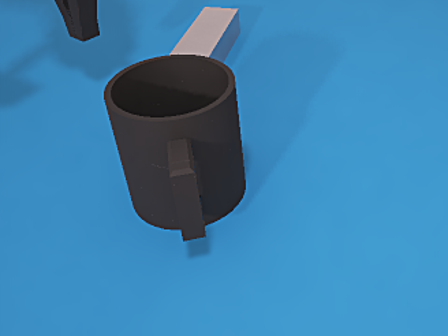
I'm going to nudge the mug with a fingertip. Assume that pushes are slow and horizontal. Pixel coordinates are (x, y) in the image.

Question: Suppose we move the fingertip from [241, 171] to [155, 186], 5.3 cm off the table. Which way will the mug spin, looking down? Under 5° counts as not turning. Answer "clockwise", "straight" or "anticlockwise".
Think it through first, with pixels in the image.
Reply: In the image, it goes mostly left.
The center of mass is at [183, 154]. Projected to the push's height, it's at [178, 128].
The push's line passes below the center of mass.
Pushing left, below the center of mass, turns it clockwise.
Answer: clockwise
